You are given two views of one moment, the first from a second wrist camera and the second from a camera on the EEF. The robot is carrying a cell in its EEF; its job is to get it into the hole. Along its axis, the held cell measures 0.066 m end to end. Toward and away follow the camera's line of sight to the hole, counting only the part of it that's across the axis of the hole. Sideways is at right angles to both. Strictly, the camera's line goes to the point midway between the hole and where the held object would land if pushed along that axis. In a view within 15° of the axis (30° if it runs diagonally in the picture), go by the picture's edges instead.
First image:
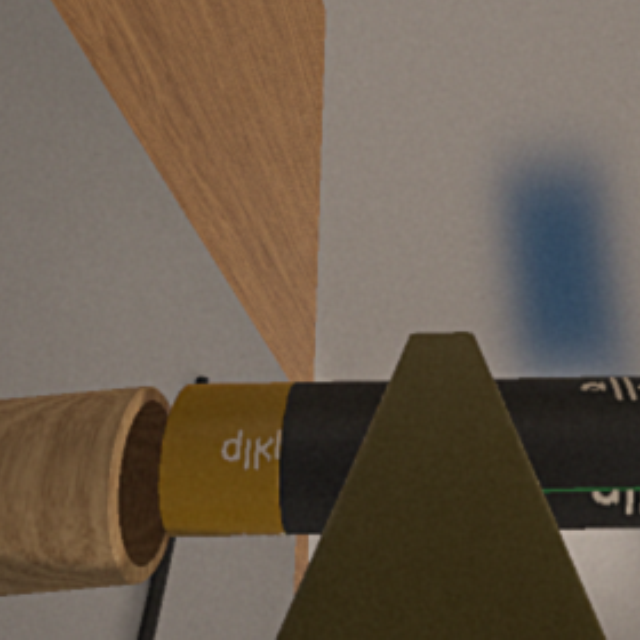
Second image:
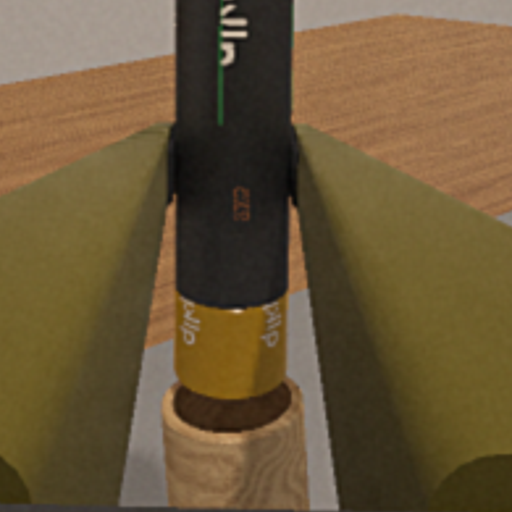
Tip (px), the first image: [180, 458]
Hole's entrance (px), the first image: [149, 480]
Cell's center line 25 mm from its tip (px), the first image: [372, 454]
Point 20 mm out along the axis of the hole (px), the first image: [306, 466]
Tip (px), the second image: [230, 369]
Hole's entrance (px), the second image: [231, 398]
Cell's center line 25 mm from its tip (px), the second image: [231, 221]
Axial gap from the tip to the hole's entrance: 3 mm
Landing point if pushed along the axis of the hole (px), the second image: [231, 386]
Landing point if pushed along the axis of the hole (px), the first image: [157, 460]
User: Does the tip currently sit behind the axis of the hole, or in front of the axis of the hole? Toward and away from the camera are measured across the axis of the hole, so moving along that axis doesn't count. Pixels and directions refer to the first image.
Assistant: Behind
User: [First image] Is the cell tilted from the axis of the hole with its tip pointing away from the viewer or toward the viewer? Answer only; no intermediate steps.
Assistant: Toward
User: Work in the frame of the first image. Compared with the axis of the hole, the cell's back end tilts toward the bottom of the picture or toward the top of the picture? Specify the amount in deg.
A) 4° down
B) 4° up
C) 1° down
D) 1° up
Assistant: A
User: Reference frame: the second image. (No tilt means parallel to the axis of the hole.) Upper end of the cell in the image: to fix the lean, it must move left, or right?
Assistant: left
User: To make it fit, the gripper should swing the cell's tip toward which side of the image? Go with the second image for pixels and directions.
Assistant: Right
